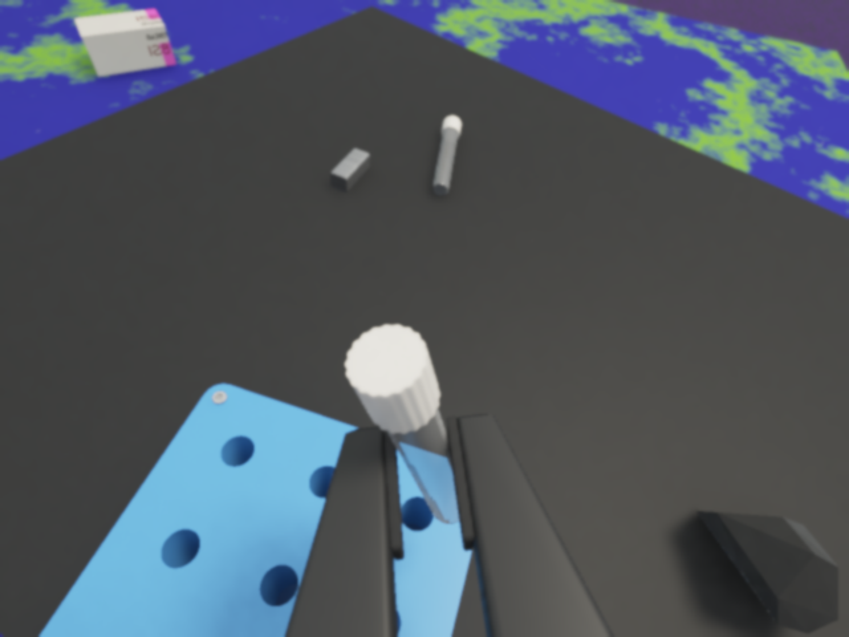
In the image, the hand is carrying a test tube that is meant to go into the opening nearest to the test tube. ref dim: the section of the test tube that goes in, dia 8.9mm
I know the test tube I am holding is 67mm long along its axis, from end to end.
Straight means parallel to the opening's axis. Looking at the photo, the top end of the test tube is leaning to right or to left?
left

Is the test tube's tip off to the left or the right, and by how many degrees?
The right, 13°

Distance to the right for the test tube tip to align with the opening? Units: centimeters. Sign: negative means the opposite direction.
-0.76

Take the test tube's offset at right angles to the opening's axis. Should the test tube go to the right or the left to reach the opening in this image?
The left

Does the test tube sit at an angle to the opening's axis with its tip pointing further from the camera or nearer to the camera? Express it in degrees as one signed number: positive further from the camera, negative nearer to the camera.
+5

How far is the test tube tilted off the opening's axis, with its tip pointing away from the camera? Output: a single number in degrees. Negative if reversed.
+5

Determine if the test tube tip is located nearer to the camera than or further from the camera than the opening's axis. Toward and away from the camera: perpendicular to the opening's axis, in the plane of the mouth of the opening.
nearer
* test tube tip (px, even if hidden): (450, 505)
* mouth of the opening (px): (417, 513)
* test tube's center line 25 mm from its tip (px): (433, 468)
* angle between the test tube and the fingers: 89 degrees
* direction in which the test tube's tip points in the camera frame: [0.14, 0.60, 0.78]
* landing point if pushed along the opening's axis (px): (435, 541)
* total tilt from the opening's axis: 14 degrees
